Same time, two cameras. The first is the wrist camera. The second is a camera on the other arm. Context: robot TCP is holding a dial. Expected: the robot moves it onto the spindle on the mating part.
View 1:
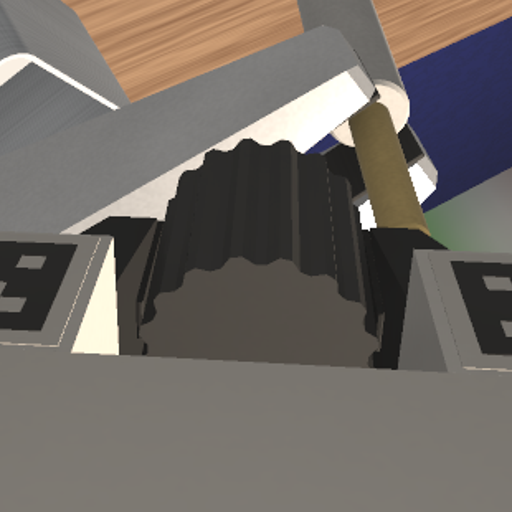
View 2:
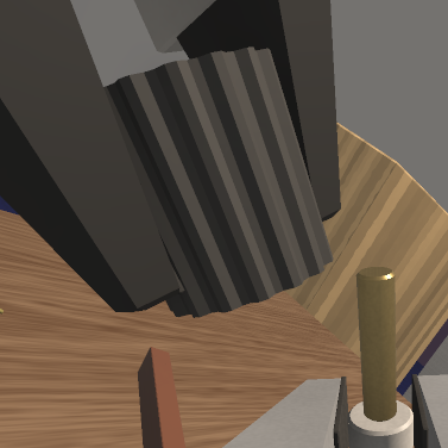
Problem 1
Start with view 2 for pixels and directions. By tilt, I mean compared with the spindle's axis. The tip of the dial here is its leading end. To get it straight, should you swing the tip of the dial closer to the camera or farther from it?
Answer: farther

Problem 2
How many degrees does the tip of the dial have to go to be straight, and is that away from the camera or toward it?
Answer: 2.5°, away from the camera

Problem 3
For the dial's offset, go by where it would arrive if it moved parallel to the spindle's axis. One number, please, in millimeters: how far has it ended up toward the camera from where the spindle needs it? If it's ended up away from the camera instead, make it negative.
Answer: +9.3 mm

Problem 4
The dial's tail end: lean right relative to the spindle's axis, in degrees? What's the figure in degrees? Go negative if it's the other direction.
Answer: -12.6
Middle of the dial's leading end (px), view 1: (262, 224)
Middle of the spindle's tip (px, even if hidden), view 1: (406, 243)
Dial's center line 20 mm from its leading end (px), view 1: (257, 329)
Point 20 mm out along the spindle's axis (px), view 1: (444, 368)
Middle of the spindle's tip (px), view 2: (375, 271)
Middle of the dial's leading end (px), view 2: (253, 281)
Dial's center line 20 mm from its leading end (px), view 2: (188, 120)
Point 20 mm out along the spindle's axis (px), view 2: (370, 129)
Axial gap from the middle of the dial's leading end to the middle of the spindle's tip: 2.8 mm
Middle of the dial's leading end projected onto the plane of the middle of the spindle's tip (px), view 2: (256, 300)
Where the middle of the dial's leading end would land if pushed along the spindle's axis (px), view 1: (260, 208)
